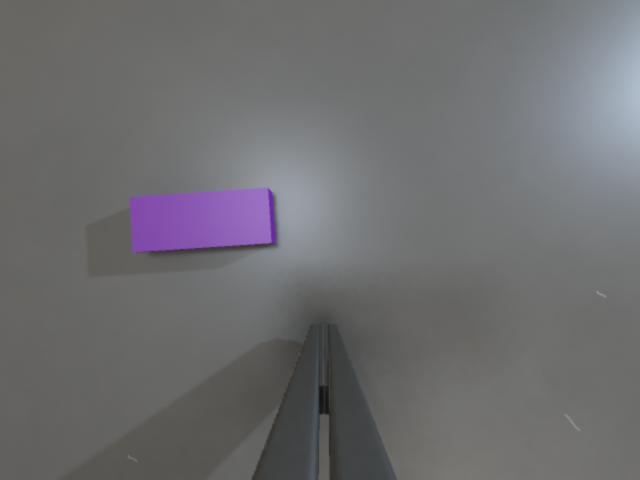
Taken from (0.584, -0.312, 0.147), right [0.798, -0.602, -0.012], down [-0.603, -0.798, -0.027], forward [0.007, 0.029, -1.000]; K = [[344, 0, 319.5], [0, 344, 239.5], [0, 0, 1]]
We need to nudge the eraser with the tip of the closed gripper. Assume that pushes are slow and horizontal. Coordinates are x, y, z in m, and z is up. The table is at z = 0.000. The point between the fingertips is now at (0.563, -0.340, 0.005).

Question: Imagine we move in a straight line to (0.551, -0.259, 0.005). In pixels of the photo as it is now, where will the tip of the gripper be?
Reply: (183, 197)

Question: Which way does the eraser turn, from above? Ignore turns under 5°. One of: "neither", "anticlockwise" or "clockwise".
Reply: anticlockwise
